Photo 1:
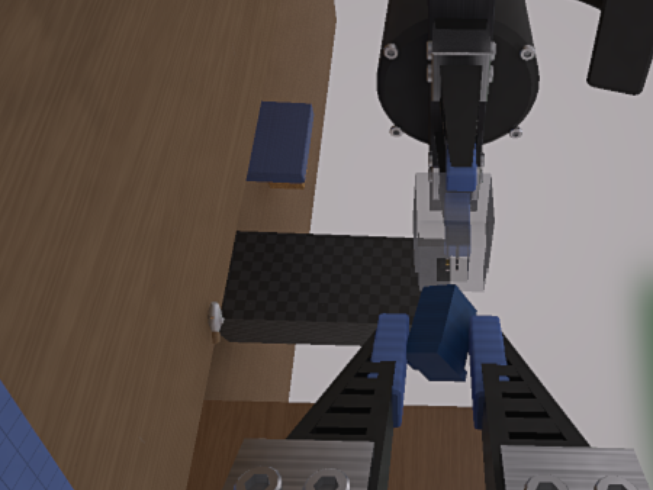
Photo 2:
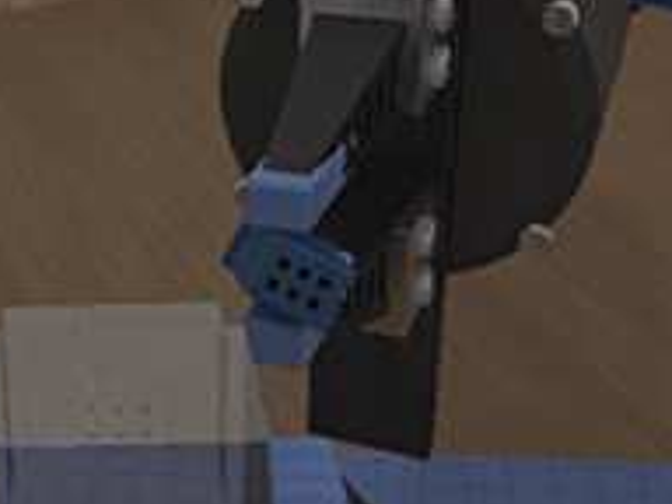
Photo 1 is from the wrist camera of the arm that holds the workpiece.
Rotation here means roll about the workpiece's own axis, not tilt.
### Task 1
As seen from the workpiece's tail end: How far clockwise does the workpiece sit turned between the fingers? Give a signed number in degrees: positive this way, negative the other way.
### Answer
-29
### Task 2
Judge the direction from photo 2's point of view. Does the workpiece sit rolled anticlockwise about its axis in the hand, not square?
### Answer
no
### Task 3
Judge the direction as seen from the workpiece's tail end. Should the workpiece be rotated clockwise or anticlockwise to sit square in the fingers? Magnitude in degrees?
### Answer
clockwise, 29 deg
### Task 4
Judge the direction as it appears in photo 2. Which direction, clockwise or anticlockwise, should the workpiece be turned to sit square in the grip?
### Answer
anticlockwise
